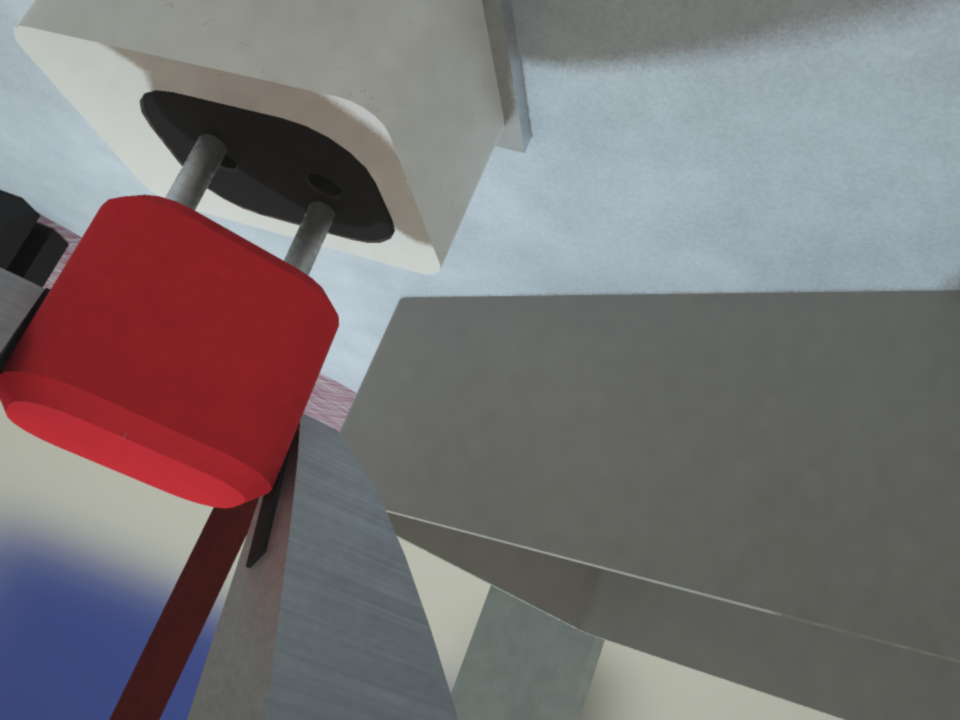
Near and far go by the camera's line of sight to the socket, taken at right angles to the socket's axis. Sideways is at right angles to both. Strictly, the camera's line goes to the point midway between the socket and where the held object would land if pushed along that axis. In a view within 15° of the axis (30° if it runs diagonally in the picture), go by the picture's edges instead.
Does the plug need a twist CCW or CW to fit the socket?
It needs a 41° twist CCW.
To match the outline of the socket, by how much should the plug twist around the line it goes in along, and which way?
Anticlockwise, 41°.
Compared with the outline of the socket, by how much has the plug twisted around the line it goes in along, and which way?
Clockwise, 41°.
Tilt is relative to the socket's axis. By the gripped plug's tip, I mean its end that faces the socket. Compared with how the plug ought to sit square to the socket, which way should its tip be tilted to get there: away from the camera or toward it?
Toward it
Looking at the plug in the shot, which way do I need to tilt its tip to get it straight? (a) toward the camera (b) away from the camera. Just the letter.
a
